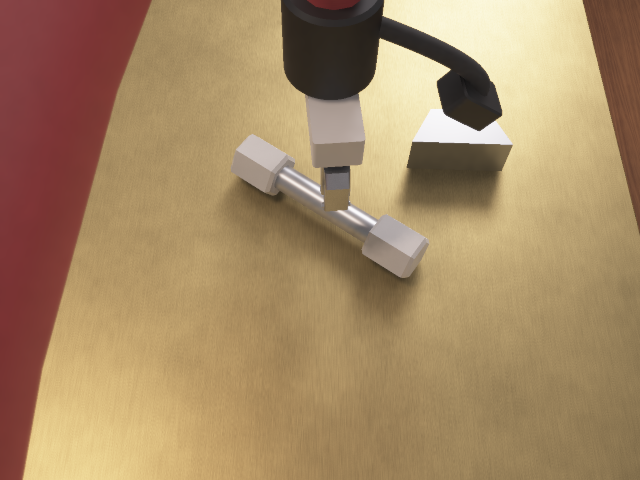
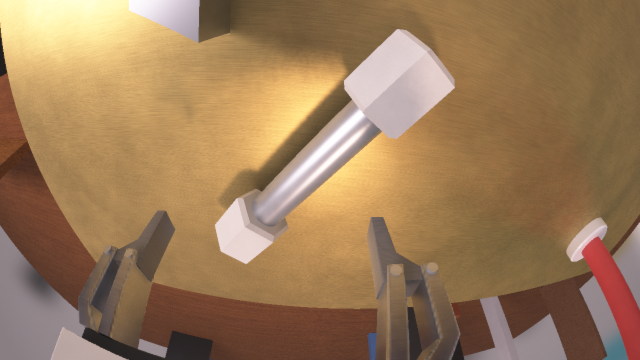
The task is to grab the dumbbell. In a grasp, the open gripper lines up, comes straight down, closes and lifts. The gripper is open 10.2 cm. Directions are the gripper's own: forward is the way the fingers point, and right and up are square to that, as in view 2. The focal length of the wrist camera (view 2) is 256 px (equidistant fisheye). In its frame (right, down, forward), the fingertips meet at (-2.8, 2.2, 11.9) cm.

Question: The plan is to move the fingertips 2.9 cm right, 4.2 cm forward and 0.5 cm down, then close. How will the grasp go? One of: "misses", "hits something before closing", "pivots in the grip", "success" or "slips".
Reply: slips

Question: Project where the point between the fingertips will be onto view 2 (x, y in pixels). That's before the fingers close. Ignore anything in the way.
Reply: (322, 181)

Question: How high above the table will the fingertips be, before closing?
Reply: 2.6 cm
